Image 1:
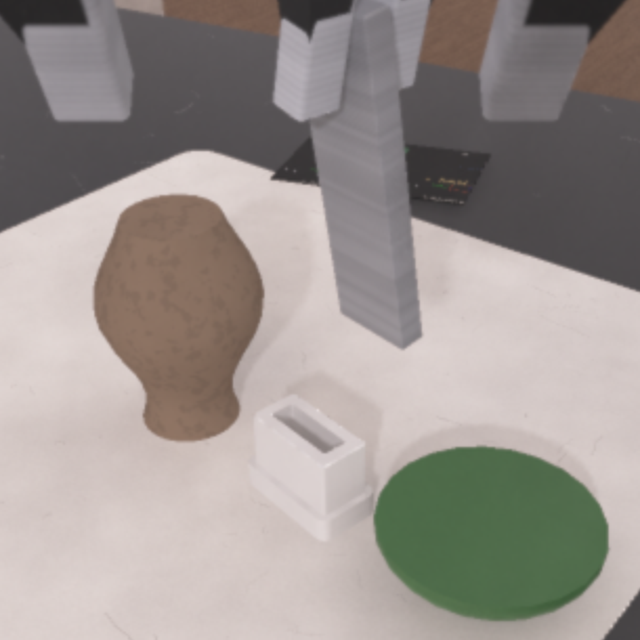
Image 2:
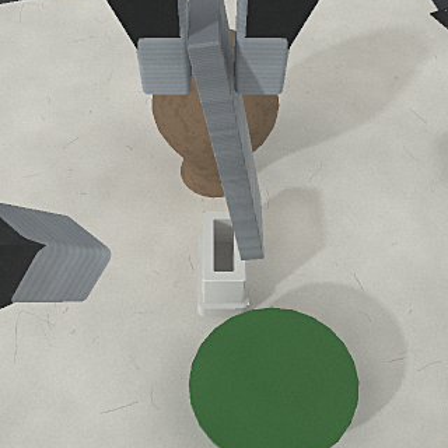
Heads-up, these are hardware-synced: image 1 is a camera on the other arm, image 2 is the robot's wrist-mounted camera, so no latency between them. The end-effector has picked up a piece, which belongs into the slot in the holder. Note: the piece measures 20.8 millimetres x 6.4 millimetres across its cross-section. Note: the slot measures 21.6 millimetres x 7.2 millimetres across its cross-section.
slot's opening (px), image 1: (307, 428)
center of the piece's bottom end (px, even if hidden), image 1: (380, 325)
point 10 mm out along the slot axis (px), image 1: (306, 396)
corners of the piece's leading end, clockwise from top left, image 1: (342, 314), (360, 302), (420, 337), (402, 350)
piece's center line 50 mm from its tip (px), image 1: (355, 129)
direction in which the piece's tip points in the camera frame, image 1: [0.15, 0.76, 0.63]
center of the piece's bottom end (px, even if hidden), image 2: (251, 228)
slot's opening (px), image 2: (223, 244)
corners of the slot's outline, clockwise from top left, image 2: (213, 218), (233, 218), (234, 271), (213, 271)
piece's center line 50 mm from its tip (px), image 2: (224, 104)
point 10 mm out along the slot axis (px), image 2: (223, 228)
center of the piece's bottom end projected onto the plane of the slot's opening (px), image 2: (245, 292)
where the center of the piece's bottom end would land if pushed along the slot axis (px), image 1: (378, 451)
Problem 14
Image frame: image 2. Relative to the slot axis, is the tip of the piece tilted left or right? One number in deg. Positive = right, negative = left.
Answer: 9
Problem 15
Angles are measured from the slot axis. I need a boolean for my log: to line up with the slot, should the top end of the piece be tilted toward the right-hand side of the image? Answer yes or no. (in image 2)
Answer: yes
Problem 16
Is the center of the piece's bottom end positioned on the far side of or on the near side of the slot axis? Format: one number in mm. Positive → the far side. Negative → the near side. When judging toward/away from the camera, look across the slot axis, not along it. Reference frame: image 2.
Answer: -18.2
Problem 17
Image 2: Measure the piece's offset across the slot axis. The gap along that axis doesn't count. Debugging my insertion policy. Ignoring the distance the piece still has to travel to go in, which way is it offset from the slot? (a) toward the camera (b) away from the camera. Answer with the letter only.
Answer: a
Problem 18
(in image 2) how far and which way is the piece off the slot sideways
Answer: 8.4 mm right
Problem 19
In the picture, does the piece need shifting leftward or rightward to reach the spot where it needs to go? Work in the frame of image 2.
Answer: It needs shifting leftward.
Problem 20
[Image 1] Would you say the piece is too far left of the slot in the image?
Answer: No
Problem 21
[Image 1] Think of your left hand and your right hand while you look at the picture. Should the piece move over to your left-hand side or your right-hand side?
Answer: It should move over to the left-hand side.
